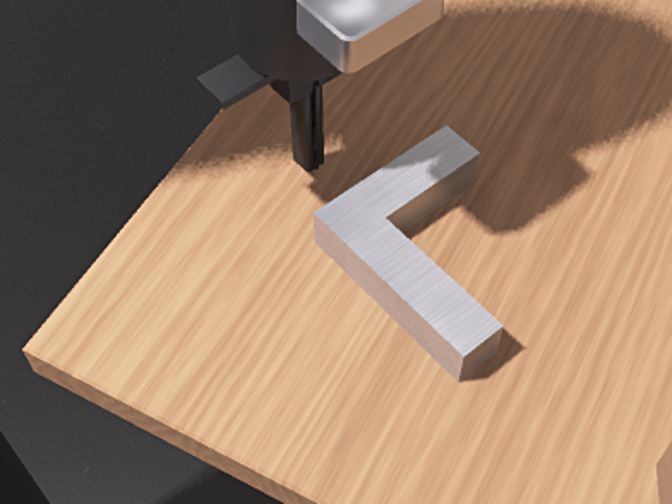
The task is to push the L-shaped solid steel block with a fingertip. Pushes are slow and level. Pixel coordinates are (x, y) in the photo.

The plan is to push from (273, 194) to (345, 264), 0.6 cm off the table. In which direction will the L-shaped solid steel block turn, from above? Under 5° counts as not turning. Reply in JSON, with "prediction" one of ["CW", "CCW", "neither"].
{"prediction": "CCW"}
